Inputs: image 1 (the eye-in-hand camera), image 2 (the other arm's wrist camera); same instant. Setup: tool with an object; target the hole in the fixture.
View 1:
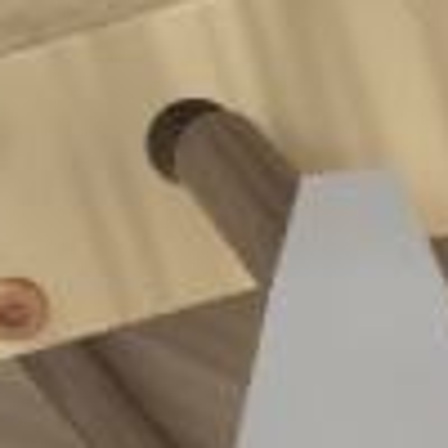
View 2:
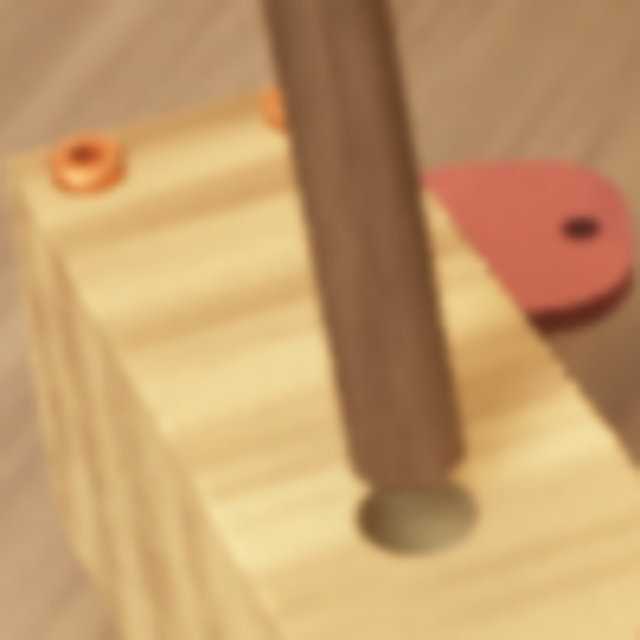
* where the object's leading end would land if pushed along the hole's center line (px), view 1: [216, 141]
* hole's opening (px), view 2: [416, 514]
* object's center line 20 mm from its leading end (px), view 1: [276, 224]
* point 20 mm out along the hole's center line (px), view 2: [403, 291]
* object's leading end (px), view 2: [408, 462]
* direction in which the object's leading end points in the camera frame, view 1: [-0.23, -0.35, 0.91]
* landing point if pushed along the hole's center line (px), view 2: [410, 495]
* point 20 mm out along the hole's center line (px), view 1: [205, 234]
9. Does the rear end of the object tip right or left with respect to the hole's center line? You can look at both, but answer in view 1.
right
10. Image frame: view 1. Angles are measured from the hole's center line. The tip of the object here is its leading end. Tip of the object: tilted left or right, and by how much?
Left by 11°
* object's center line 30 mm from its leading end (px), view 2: [339, 80]
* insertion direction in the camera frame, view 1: [-0.05, -0.45, 0.89]
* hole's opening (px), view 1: [194, 143]
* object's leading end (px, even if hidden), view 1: [218, 154]
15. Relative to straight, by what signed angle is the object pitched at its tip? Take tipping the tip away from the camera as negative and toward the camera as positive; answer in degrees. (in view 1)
-4°
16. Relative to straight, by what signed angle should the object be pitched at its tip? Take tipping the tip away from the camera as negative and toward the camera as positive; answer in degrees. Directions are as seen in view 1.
+4°
